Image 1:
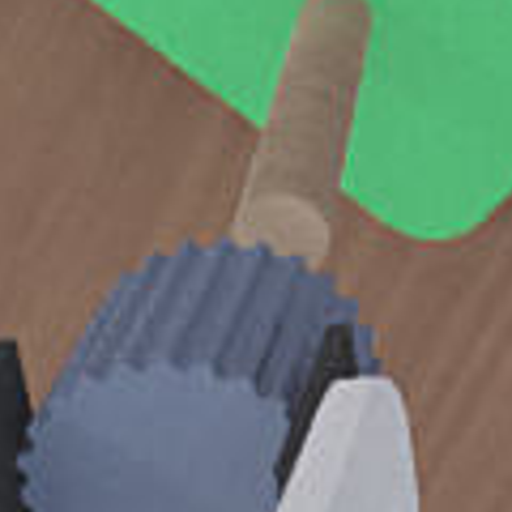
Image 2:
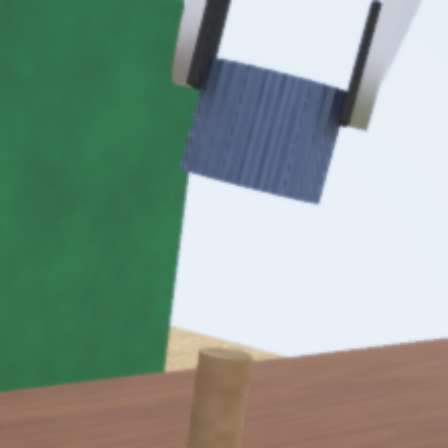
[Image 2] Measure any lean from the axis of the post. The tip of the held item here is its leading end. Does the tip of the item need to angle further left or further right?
Further right

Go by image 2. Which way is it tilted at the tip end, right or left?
left

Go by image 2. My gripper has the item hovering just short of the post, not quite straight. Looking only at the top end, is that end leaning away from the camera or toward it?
Away from the camera.

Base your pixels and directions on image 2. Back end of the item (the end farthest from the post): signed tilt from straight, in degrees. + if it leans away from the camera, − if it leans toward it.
3.4°

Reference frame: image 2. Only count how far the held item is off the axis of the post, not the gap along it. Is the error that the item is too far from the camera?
No

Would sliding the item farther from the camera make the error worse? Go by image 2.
No
